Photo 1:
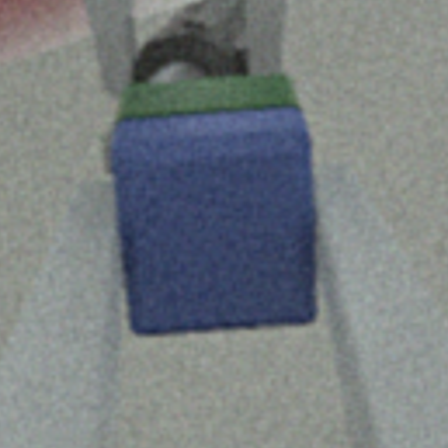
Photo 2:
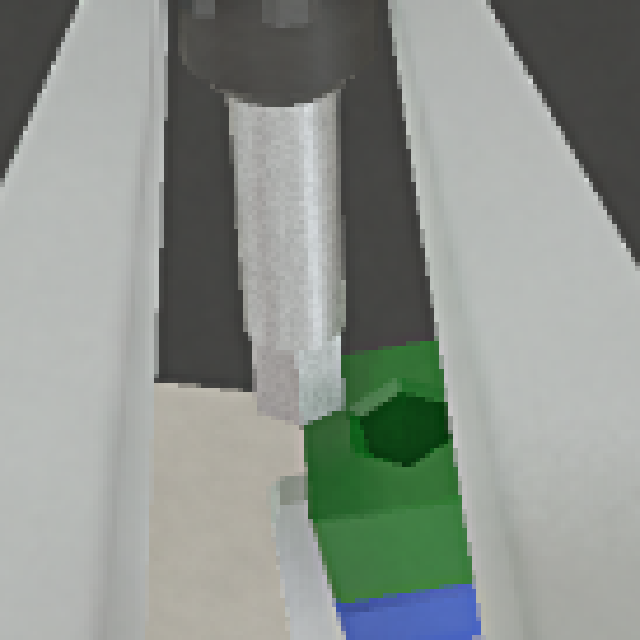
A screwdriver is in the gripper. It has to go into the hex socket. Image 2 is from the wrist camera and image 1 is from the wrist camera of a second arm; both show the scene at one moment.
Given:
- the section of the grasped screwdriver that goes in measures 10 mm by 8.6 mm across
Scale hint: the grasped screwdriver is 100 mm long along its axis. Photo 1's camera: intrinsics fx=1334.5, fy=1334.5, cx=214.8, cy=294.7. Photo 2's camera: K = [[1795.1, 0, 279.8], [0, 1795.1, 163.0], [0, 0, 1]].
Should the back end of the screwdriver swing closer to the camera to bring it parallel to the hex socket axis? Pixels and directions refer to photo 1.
Yes
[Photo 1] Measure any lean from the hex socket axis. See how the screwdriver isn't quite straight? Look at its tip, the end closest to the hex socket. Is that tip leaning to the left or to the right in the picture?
Left
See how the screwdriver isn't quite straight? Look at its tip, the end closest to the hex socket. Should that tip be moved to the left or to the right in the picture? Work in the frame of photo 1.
Right
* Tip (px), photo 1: [134, 153]
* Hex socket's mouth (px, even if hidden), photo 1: [212, 168]
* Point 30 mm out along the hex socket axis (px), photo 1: [207, 99]
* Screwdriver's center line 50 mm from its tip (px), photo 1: [193, 79]
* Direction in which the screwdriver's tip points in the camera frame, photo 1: [-0.13, 0.34, -0.93]
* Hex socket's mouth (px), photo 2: [403, 421]
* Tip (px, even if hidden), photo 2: [299, 398]
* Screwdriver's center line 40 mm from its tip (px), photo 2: [280, 51]
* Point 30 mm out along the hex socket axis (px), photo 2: [352, 201]
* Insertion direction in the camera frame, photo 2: [0.20, 0.77, 0.61]
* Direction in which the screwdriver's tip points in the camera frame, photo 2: [0.05, 0.84, 0.54]
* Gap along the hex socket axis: 6.5 mm
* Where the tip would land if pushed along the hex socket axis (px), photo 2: [311, 441]
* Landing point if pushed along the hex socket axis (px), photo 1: [133, 169]
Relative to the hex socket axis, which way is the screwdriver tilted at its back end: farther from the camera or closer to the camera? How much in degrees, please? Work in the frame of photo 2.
Farther, 4°
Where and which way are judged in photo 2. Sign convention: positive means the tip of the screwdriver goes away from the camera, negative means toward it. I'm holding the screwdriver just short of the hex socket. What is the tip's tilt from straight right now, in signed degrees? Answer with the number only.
-4
